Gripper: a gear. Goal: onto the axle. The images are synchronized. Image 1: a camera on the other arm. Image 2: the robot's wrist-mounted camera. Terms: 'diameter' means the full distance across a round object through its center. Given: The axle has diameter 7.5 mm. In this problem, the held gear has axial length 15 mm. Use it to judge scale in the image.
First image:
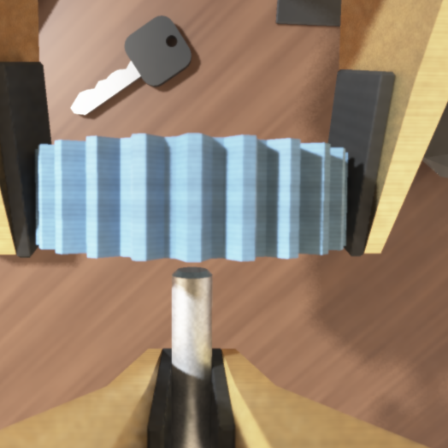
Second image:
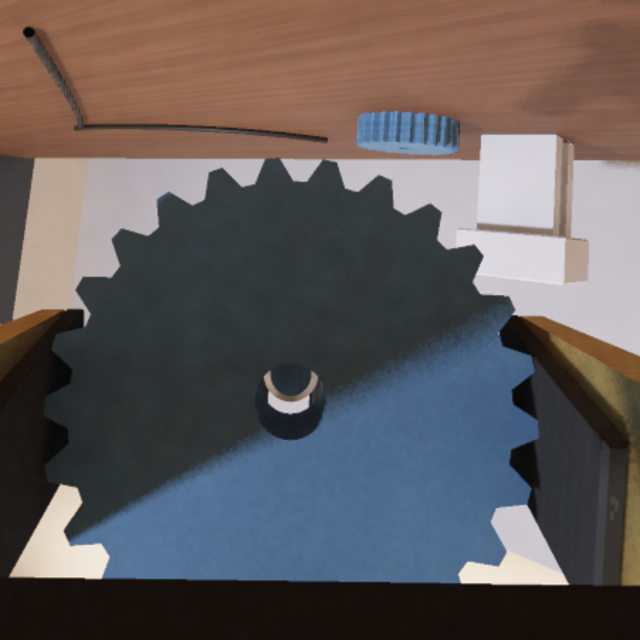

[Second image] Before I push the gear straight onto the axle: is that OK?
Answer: Yes. It's lined up and straight, so slide it straight on.

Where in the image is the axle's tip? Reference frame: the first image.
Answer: (192, 269)

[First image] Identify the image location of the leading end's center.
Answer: (192, 239)

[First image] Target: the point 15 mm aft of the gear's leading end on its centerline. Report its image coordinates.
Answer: (192, 157)

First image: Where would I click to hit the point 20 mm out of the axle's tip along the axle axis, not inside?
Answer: (192, 159)

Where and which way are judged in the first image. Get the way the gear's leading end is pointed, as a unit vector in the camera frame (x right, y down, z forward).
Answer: [-0.01, 1.00, 0.05]

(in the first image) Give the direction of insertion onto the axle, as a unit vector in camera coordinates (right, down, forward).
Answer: [-0.01, 1.00, 0.06]

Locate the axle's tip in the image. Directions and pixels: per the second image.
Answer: (290, 374)

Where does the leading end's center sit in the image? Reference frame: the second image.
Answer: (290, 381)

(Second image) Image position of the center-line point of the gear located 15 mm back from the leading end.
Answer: (290, 401)

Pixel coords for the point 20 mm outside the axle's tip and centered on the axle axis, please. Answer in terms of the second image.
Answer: (290, 401)

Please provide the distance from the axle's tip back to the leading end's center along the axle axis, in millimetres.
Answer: 5.5 mm

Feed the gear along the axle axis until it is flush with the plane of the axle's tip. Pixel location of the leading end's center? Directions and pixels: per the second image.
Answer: (290, 375)

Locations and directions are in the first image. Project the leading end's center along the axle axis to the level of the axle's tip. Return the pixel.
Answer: (192, 269)
